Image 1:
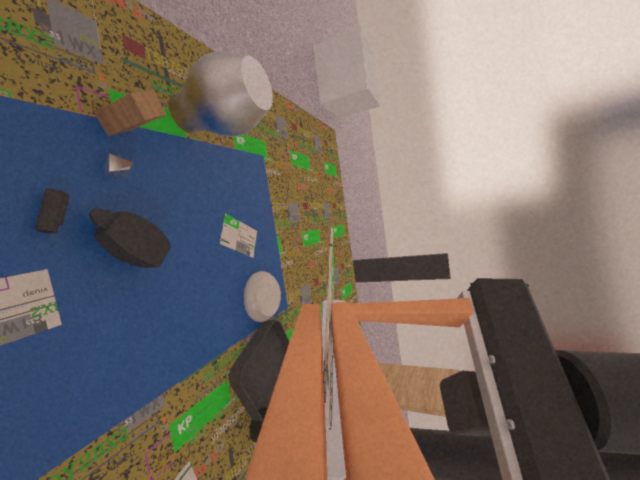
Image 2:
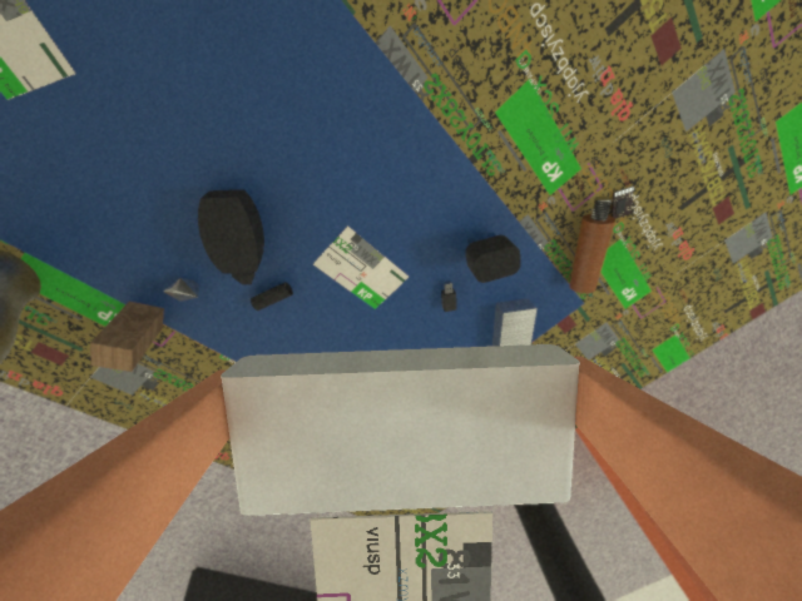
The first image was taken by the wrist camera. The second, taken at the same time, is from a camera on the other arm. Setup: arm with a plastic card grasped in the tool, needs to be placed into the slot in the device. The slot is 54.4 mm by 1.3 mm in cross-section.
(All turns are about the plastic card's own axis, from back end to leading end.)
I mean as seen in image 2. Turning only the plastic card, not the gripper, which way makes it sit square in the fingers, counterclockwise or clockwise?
Clockwise

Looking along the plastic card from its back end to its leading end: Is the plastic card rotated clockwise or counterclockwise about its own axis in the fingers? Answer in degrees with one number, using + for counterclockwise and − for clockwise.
-6

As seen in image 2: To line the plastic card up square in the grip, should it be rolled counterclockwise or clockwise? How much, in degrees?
Clockwise, 6 deg
